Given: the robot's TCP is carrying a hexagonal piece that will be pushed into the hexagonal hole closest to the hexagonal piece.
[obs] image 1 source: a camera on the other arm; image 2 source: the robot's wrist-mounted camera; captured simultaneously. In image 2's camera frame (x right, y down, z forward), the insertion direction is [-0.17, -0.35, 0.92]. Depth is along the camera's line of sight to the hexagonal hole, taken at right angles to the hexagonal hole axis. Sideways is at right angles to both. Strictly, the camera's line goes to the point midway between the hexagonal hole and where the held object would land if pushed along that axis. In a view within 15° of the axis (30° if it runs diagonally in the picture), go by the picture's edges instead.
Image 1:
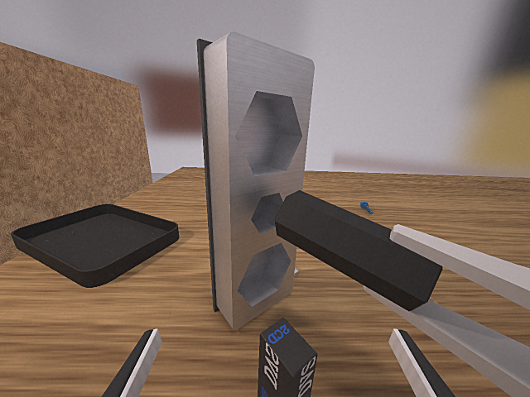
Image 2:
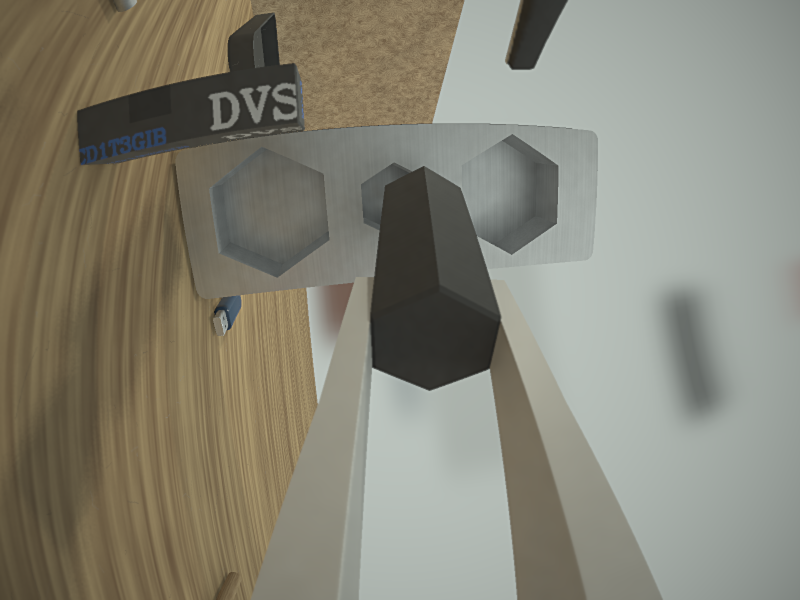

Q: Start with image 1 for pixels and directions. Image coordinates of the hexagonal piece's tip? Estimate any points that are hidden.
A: (286,211)
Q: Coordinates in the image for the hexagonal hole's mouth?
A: (269,213)
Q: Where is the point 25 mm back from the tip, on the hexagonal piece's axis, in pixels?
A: (314,225)
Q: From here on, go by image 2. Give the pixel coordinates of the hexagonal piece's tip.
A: (422,205)
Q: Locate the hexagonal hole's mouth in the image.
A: (396,201)
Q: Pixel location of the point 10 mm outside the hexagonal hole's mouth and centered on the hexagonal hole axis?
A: (399,203)
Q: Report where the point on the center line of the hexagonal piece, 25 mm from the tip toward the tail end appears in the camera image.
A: (424,228)
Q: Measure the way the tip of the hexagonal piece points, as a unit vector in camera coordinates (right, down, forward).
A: [0.01, -0.60, 0.80]
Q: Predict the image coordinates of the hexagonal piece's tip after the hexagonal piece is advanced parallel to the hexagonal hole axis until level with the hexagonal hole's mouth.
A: (413,200)
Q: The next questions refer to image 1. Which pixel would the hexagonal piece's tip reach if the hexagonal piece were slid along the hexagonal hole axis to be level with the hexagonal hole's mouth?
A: (270,204)
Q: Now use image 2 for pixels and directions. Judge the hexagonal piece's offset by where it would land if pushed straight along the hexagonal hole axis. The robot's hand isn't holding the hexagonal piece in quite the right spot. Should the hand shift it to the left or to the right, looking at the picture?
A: It should shift it to the left.
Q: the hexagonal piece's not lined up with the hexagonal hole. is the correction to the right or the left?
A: to the left
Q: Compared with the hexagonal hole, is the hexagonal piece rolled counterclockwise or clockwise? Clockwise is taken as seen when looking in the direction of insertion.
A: clockwise
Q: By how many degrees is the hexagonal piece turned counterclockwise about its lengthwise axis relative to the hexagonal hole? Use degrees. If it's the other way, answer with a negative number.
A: -2
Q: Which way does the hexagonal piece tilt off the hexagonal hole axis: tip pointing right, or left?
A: right
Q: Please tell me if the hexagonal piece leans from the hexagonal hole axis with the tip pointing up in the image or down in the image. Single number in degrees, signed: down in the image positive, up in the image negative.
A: -16
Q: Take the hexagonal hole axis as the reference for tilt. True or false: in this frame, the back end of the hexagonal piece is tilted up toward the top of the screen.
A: False
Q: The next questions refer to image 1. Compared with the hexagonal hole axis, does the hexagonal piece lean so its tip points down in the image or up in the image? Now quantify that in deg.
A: 1° up
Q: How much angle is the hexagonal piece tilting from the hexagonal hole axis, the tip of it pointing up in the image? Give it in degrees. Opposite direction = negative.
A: 1
